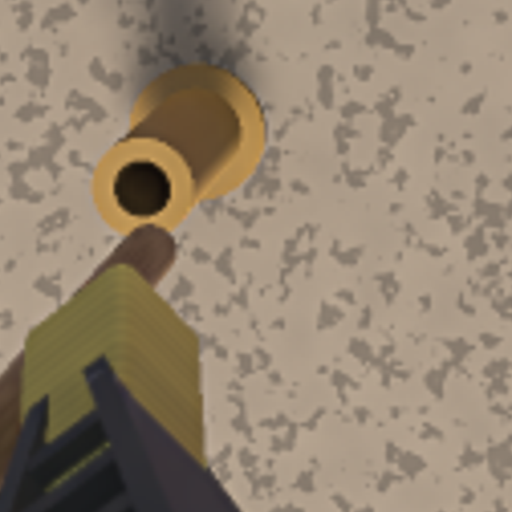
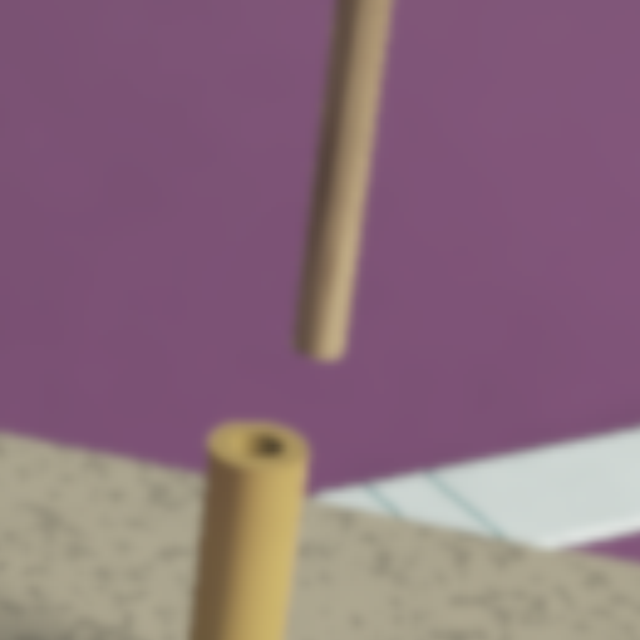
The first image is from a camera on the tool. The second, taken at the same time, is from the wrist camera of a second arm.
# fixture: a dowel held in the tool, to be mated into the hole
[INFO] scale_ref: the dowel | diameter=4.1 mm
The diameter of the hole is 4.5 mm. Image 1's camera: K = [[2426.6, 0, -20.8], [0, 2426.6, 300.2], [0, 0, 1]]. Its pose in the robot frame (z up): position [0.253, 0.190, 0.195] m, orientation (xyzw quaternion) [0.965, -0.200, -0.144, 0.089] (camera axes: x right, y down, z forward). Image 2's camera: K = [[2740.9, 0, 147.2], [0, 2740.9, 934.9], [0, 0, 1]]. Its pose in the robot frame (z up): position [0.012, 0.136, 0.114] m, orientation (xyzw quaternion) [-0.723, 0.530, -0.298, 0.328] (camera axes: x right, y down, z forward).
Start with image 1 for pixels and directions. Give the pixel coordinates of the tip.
(150, 250)
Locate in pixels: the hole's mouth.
(142, 188)
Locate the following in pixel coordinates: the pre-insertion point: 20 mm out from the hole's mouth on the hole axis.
(90, 241)
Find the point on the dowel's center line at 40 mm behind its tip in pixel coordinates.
(29, 393)
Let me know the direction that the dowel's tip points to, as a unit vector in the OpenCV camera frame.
[0.24, -0.23, 0.94]
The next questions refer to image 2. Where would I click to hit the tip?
(316, 347)
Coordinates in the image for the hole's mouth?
(258, 445)
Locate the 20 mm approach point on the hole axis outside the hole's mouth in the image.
(286, 209)
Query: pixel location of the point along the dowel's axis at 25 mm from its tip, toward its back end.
(358, 32)
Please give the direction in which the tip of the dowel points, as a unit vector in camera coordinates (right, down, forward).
[-0.08, 0.79, 0.61]
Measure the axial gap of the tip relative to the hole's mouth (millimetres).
9.0 mm
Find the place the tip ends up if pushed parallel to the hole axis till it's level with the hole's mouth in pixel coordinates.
(303, 449)
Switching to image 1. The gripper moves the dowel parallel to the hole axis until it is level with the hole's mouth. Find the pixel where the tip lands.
(170, 226)
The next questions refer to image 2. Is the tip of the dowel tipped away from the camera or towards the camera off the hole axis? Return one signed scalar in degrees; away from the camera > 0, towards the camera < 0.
0
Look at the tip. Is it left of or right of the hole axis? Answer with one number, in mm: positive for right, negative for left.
3.7
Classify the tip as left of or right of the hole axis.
right
